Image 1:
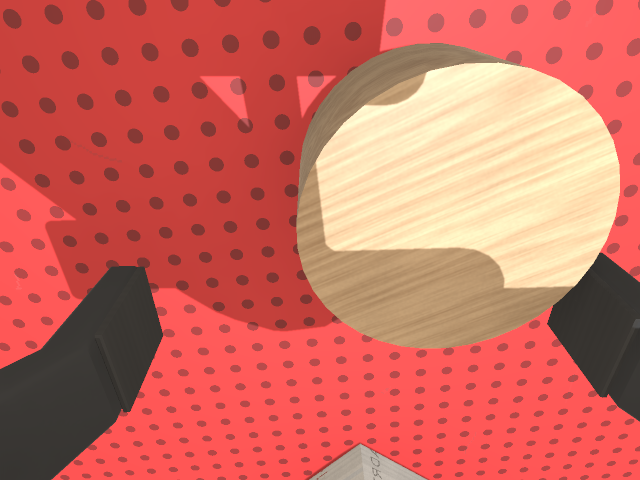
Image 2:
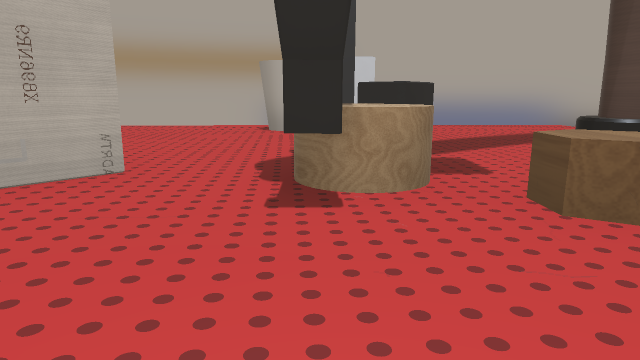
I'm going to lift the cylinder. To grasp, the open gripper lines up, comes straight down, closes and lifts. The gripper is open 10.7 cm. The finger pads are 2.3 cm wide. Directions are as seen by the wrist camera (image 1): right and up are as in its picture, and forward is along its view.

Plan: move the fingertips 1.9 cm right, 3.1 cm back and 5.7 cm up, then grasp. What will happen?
It slips out as the fingers close.
